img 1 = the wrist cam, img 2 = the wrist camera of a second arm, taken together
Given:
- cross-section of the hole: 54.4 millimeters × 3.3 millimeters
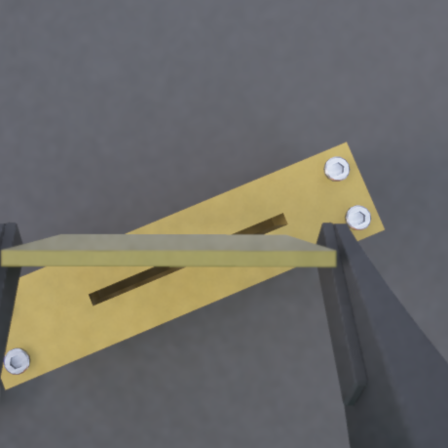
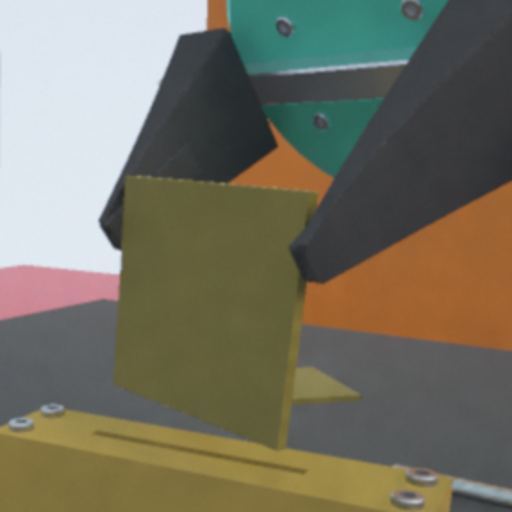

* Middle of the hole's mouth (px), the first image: (188, 259)
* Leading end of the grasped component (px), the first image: (172, 239)
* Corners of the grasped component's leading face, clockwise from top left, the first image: (61, 234), (285, 234), (285, 245), (61, 245)
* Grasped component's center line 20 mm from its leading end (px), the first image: (171, 245)
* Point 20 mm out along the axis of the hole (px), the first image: (192, 262)
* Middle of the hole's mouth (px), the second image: (192, 450)
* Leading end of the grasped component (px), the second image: (190, 413)
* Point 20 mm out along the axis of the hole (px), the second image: (194, 367)
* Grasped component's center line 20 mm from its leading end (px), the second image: (198, 324)
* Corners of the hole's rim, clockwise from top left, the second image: (90, 434), (97, 430), (308, 469), (304, 474)
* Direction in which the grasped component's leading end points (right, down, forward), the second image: [-0.06, 0.95, 0.29]
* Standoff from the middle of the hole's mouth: 0.0111 m
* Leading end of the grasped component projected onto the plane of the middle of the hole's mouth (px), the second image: (188, 460)
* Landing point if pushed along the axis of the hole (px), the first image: (172, 239)
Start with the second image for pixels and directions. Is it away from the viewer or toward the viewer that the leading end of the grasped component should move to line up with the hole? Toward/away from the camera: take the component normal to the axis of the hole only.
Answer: Away
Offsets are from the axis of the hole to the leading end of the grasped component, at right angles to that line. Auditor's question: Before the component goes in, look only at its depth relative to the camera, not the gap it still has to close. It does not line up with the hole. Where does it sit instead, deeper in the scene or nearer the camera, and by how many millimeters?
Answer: Nearer the camera, 6.6 mm
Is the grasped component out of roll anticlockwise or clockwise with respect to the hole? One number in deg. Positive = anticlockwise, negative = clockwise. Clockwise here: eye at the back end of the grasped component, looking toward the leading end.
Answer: -22
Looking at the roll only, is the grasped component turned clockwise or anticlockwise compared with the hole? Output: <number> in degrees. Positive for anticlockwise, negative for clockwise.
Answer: -22
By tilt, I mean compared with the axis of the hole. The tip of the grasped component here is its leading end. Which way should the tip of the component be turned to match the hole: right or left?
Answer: Right
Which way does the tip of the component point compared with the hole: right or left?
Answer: Left
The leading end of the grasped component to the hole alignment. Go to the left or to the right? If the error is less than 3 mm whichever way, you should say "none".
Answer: none
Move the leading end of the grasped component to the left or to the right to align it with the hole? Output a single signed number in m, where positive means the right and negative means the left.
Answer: 0.0008
